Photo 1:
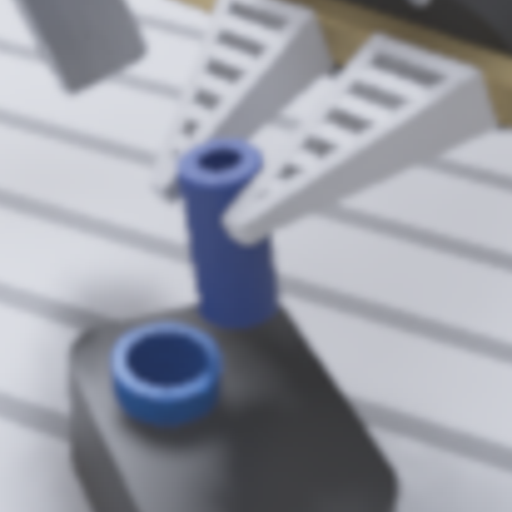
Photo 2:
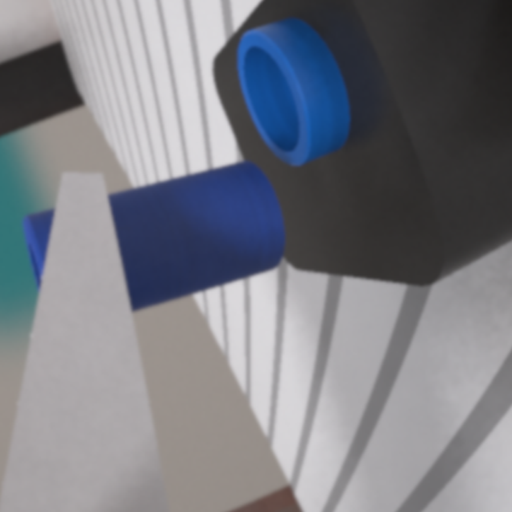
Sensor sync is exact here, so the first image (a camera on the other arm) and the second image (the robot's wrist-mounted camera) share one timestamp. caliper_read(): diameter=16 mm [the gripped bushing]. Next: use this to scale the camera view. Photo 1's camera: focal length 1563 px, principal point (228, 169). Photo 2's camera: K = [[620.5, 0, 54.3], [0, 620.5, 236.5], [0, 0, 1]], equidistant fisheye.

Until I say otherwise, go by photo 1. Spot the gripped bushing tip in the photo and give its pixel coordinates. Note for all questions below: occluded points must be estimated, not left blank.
(238, 302)

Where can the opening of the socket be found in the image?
(166, 359)

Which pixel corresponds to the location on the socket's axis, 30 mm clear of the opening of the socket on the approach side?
(169, 234)

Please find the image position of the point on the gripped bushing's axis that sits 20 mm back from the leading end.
(226, 215)

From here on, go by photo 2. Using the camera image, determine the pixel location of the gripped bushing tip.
(256, 215)

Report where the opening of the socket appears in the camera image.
(270, 99)

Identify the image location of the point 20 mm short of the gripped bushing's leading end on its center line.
(123, 252)

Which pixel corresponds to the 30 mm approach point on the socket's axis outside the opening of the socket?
(80, 170)

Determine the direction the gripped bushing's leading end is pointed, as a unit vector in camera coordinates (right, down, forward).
[0.96, -0.25, 0.11]

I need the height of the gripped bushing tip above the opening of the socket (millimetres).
9.0

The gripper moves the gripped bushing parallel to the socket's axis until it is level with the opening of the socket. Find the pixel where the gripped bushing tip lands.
(309, 193)

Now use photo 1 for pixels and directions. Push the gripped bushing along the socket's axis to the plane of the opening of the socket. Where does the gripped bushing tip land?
(237, 337)

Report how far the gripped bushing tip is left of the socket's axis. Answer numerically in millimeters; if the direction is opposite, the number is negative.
-13.3

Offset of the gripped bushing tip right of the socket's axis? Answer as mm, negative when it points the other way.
13.3

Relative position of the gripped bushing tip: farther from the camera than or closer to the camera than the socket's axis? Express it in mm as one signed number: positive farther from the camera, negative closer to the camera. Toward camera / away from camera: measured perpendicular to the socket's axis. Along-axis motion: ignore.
6.7

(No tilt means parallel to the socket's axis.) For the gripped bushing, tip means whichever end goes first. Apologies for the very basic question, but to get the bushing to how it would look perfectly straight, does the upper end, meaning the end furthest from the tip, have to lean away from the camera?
No

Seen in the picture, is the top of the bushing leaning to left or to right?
left

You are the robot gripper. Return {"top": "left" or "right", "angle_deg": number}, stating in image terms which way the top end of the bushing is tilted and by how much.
{"top": "left", "angle_deg": 9}

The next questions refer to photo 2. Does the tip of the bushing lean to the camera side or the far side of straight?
It leans to the far side, by 7°.
